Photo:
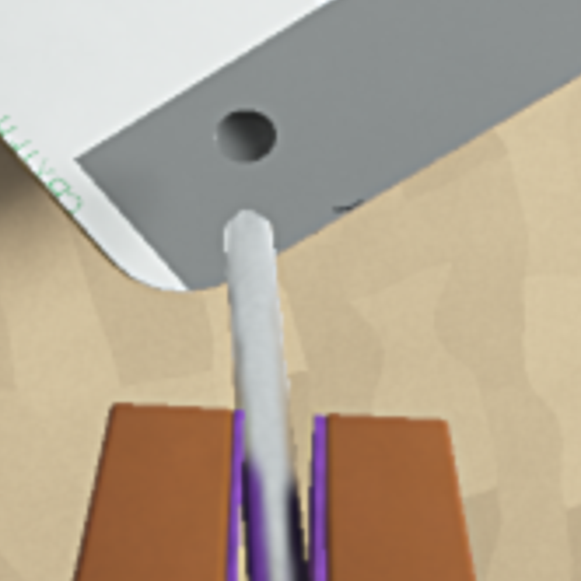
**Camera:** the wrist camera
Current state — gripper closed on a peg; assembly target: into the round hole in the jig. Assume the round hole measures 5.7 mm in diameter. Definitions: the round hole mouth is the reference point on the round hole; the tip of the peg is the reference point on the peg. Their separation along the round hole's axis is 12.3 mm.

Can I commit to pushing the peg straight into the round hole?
Yes. It's lined up and straight, so guide it straight in.

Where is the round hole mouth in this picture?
(245,136)

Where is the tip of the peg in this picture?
(246,216)

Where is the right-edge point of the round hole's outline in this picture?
(276,133)

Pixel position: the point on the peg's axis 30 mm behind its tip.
(269,481)

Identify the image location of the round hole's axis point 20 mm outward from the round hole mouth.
(257,276)

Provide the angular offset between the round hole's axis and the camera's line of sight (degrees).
34°

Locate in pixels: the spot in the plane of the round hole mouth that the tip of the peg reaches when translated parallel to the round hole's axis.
(239,134)

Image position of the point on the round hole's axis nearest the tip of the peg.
(252,218)

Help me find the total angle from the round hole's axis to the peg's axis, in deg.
0°

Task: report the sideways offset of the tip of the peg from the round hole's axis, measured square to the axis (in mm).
1 mm
